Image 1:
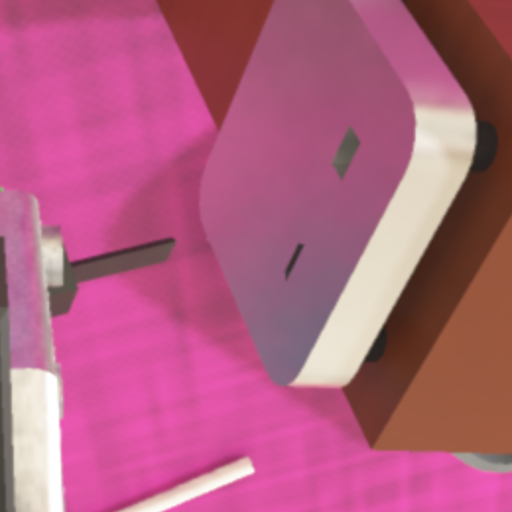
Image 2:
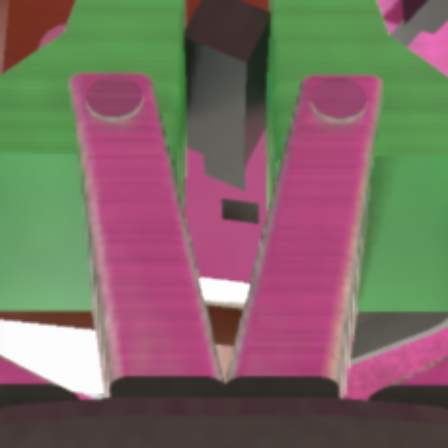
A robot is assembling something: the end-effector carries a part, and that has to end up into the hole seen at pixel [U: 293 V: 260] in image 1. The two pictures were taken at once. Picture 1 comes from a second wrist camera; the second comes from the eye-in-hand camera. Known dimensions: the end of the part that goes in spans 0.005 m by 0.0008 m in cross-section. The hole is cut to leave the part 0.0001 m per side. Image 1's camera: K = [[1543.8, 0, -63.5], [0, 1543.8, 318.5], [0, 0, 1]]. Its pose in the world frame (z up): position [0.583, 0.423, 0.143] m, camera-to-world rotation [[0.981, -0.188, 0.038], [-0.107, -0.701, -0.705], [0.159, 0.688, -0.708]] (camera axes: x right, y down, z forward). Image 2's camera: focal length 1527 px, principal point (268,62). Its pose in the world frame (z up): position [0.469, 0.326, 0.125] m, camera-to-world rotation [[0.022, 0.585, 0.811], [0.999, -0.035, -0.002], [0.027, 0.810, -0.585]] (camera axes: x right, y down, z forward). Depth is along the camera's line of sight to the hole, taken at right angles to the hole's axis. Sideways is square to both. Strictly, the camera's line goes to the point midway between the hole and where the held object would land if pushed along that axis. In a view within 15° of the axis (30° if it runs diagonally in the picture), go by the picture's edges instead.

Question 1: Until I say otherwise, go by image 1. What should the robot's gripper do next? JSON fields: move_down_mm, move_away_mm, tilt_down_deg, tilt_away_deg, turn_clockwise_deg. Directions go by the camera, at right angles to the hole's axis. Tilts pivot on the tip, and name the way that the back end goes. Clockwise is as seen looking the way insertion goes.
{"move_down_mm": 0.5, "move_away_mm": 10.4, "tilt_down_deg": -17, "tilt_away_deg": -5, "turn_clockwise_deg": -25}
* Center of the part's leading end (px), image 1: (170,247)
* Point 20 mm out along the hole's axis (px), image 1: (116,249)
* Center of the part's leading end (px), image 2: (226,180)
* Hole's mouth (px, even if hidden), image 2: (127,195)
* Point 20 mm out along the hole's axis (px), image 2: (168,106)
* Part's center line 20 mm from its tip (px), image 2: (226,96)
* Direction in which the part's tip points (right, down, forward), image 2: [-0.03, 0.48, 0.88]
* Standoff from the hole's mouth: 18.7 mm
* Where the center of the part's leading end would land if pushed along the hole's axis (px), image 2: (182,259)
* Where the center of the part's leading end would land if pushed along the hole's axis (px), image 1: (344,259)
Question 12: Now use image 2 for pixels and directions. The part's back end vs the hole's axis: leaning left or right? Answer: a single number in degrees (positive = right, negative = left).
-12
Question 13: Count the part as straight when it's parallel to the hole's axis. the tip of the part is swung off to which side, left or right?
right
